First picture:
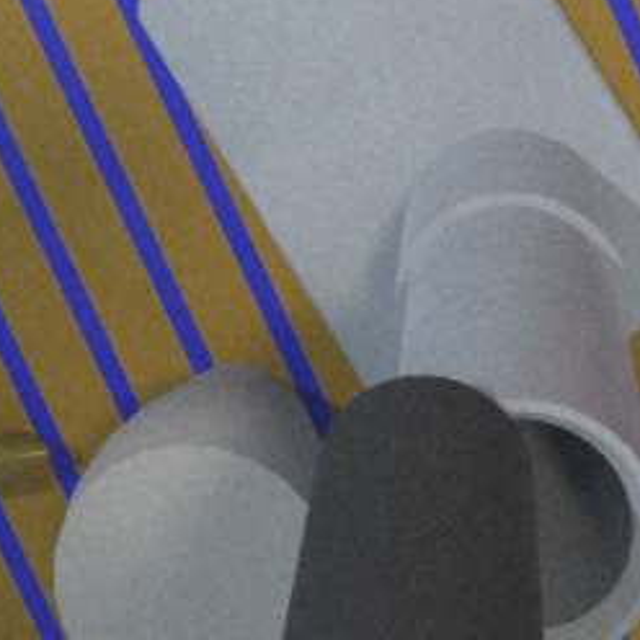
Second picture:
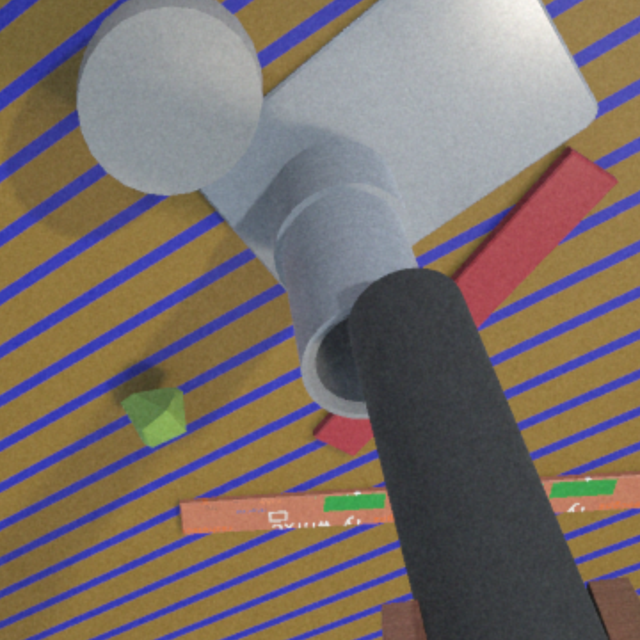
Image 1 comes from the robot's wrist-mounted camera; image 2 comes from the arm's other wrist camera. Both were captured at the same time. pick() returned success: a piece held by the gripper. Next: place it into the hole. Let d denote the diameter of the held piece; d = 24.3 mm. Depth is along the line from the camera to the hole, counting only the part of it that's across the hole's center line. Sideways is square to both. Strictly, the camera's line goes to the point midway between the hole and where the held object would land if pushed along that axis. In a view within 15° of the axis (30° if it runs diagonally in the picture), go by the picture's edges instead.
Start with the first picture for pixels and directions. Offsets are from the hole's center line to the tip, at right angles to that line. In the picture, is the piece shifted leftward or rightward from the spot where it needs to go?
It's shifted leftward.
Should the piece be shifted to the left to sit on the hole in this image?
No
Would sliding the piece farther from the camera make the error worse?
No
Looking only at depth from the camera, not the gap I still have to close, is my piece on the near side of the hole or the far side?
It's on the near side.
